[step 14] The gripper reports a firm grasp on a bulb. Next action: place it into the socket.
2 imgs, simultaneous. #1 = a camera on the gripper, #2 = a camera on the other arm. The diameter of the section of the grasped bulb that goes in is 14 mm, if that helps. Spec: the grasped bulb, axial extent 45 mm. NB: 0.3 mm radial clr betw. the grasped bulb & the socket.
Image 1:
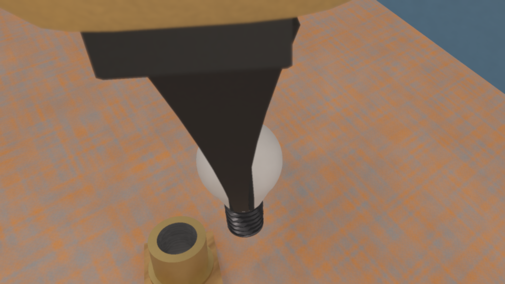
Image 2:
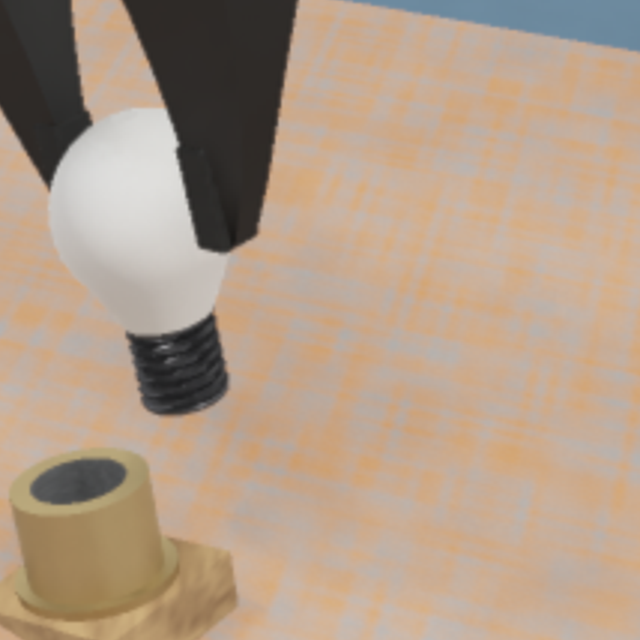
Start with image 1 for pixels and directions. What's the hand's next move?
Tilt the bulb's rear end 4 degrees right, pivoting on its leading end. Shift the bulb 25 mm left and 1 mm closer to the camera. Then guide it straight in.
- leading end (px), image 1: [245, 223]
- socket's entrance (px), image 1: [177, 237]
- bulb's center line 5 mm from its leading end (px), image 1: [244, 214]
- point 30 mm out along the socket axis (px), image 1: [166, 175]
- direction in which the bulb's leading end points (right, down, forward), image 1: [0.05, 0.81, 0.58]
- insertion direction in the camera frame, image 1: [-0.02, 0.82, 0.58]
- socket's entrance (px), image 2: [78, 480]
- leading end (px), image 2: [186, 395]
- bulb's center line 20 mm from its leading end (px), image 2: [159, 276]
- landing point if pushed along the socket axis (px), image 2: [188, 407]
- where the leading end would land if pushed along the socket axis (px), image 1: [245, 227]
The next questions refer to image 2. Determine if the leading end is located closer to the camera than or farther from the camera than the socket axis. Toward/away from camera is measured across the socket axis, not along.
farther
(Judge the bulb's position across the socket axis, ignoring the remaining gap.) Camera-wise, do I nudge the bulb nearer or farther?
nearer
